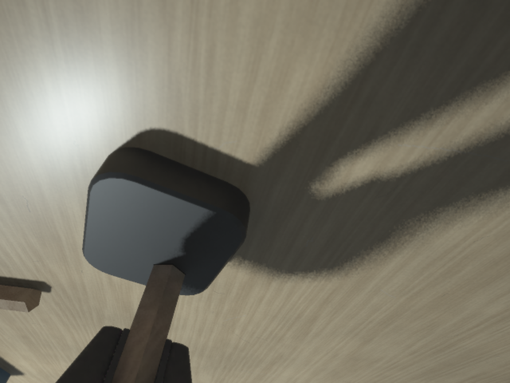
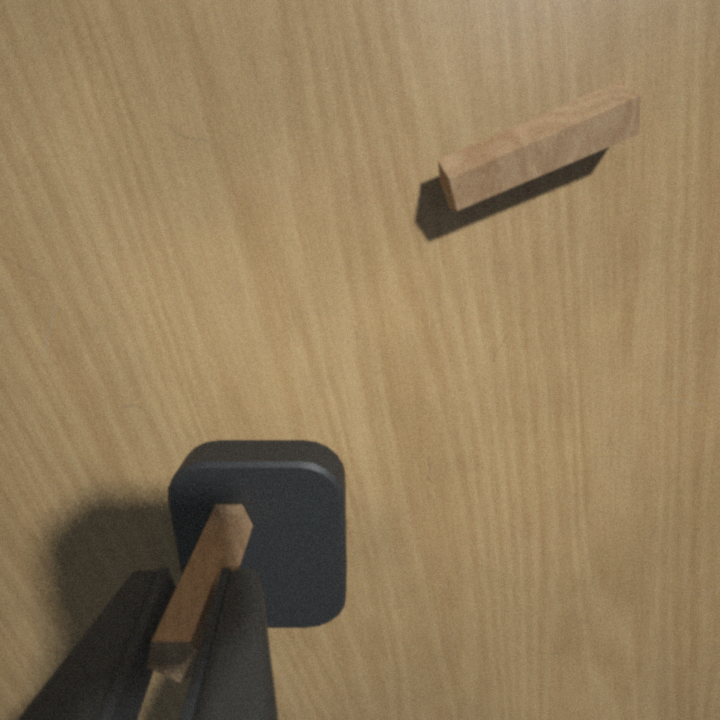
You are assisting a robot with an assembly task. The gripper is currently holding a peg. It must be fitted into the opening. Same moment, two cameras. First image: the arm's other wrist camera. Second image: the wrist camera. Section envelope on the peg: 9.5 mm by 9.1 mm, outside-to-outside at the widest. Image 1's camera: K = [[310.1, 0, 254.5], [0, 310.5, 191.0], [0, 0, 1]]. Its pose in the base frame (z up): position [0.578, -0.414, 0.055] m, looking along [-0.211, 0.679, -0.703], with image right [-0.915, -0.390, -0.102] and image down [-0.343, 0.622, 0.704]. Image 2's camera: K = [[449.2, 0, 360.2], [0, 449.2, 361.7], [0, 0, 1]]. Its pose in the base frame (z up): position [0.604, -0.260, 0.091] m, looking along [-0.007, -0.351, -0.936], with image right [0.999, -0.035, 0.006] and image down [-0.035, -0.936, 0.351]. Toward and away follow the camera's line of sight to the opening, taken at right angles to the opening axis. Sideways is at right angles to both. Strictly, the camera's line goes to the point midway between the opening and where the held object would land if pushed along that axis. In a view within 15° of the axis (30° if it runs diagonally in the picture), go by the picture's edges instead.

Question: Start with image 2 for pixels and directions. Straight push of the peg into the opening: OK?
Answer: Yes. It's lined up and straight, so push it straight in.
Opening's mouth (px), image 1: [168, 271]
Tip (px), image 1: [168, 272]
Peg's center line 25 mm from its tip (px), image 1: [137, 364]
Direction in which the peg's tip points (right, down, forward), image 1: [0.10, -0.71, 0.70]
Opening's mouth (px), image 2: [231, 519]
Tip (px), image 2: [230, 519]
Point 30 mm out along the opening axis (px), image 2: [181, 647]
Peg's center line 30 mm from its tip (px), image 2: [179, 648]
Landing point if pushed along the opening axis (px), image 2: [231, 519]
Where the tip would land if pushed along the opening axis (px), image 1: [168, 271]
